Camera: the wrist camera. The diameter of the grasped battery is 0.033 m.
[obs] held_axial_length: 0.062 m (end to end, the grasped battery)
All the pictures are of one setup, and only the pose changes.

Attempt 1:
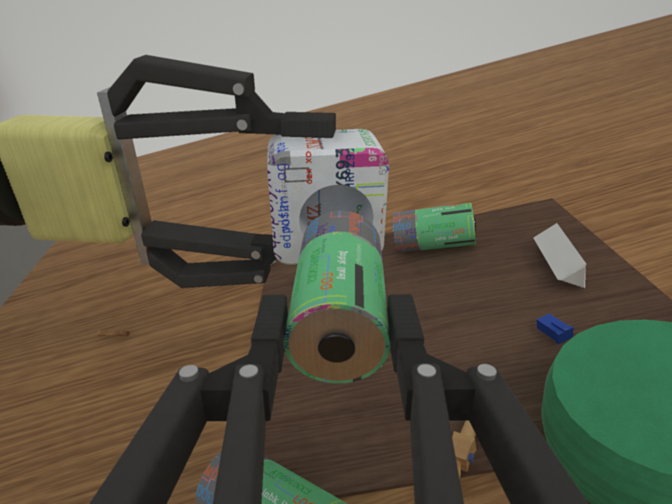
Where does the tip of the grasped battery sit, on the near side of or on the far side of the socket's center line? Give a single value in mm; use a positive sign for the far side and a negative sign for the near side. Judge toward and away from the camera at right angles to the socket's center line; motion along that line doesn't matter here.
3
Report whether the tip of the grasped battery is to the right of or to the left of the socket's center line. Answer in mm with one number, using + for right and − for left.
-1
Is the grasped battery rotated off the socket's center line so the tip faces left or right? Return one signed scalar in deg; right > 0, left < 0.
8.6
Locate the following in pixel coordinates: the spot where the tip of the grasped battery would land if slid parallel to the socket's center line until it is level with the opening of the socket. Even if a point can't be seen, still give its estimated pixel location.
(336,226)
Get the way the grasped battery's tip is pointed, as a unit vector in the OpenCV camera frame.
[0.03, -0.52, 0.85]

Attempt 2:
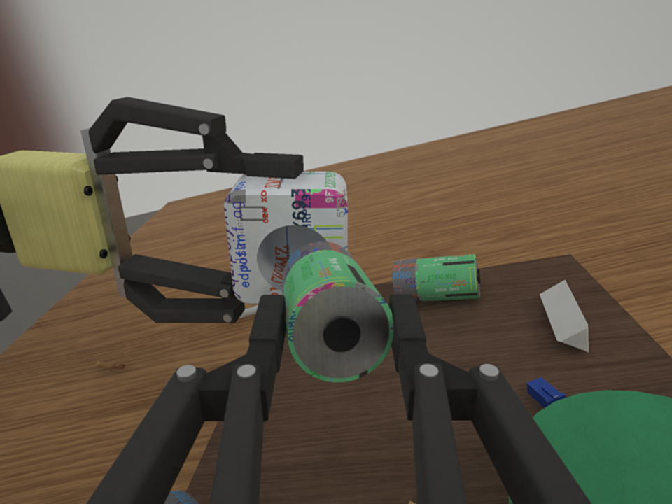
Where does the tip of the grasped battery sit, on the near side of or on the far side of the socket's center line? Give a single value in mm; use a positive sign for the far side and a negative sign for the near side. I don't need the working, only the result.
4
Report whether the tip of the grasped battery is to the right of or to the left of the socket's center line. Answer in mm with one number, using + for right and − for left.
12
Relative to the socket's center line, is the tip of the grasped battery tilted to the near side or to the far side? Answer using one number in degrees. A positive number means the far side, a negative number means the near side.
13.5
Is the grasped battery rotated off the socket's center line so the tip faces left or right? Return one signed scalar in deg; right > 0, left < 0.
-6.0
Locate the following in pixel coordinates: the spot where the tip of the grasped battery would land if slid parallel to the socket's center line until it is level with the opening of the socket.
(321,272)
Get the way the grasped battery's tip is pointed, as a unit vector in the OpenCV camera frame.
[-0.13, -0.22, 0.97]

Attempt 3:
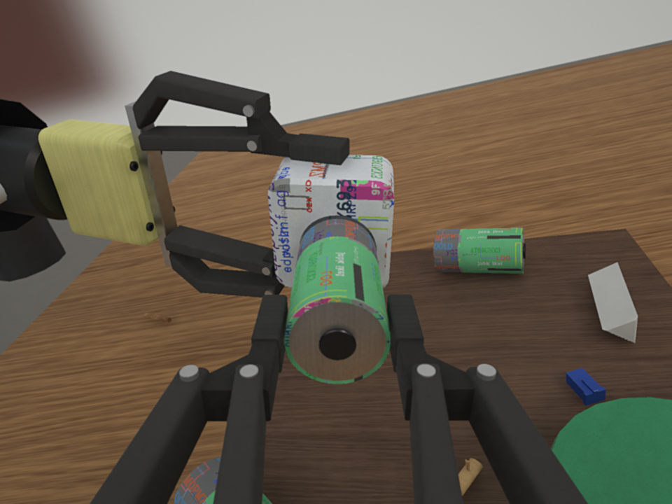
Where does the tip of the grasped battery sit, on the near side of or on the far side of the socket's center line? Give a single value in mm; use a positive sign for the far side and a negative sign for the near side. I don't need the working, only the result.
0
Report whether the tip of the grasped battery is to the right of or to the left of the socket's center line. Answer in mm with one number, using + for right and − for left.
0
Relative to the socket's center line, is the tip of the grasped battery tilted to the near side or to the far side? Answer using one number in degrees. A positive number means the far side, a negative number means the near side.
7.5
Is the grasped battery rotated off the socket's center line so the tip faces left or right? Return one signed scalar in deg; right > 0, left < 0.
-4.1
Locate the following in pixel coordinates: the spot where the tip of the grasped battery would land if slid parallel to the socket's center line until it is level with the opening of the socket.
(338,249)
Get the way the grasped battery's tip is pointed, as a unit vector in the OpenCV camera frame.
[0.00, -0.44, 0.90]

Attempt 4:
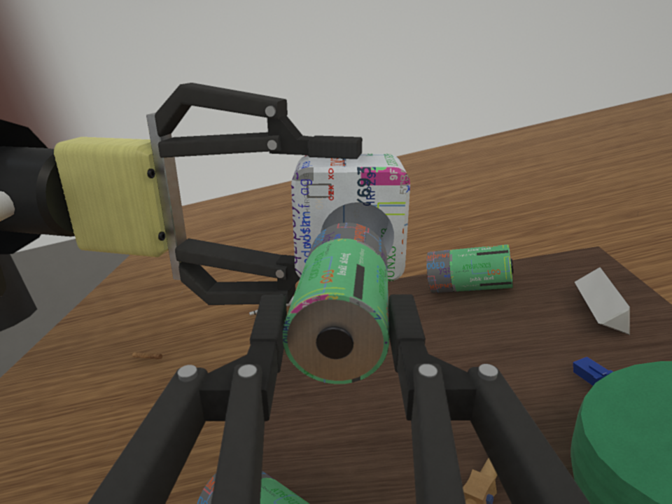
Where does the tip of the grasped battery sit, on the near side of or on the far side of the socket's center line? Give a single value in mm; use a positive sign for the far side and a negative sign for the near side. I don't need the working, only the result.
3
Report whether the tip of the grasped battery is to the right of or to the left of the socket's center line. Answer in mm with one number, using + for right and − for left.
-5
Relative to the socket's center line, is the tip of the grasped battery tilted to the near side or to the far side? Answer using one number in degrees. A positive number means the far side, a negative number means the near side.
0.5
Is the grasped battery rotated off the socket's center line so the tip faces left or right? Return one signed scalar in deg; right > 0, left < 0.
5.2
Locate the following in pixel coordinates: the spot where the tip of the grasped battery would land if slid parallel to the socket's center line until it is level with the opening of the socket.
(347,244)
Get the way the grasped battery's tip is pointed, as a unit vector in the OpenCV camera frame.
[0.09, -0.40, 0.91]

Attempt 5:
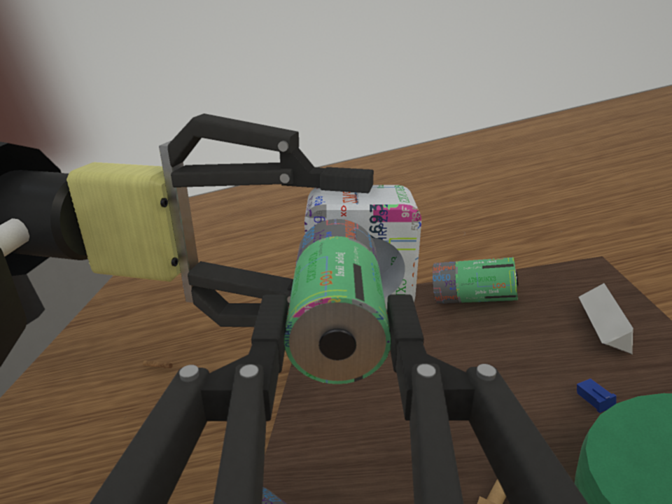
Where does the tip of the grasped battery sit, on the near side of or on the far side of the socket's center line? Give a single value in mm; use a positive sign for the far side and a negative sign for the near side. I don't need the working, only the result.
-15
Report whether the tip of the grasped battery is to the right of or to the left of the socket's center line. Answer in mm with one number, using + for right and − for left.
-13
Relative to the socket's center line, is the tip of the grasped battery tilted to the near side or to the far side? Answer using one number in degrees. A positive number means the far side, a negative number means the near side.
0.0
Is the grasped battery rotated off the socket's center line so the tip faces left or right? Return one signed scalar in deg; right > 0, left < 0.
0.0
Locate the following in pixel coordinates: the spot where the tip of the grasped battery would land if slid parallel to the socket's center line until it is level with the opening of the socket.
(337,242)
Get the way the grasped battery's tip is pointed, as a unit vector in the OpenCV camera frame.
[0.00, -0.44, 0.90]

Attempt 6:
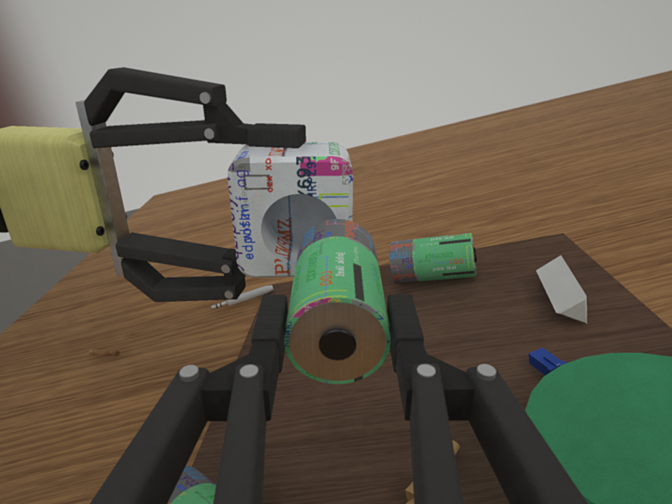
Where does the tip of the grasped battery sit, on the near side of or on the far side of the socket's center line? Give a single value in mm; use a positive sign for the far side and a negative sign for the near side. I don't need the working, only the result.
7
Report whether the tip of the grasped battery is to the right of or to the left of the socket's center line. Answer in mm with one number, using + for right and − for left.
16
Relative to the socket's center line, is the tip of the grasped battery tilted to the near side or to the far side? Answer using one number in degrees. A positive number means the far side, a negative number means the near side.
-0.6
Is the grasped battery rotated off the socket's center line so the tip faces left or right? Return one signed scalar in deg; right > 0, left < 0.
2.0
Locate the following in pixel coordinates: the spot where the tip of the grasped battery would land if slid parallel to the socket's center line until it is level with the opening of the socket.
(336,246)
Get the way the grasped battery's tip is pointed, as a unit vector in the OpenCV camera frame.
[0.00, -0.44, 0.90]

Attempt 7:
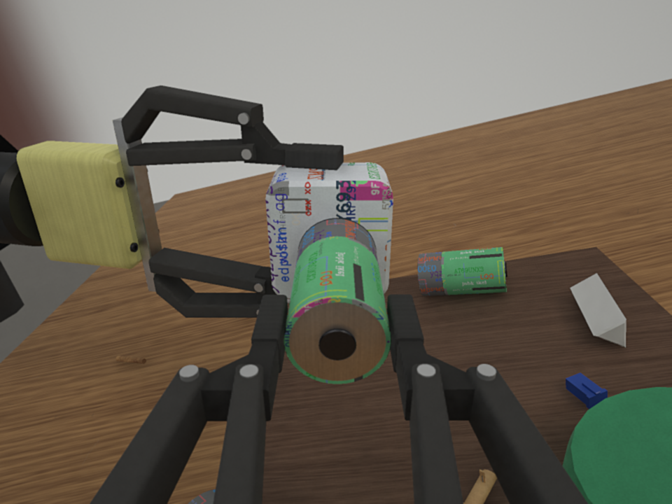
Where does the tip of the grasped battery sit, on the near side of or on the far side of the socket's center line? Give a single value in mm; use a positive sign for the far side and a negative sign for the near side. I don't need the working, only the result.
0
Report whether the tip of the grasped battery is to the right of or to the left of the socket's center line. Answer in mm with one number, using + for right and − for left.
0
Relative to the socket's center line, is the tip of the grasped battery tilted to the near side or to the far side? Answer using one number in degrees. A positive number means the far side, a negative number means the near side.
0.0
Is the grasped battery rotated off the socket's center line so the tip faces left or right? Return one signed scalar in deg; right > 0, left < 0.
0.0
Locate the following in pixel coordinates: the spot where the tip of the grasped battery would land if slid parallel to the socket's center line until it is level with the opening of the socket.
(337,254)
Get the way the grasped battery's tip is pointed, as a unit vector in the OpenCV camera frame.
[0.00, -0.44, 0.90]
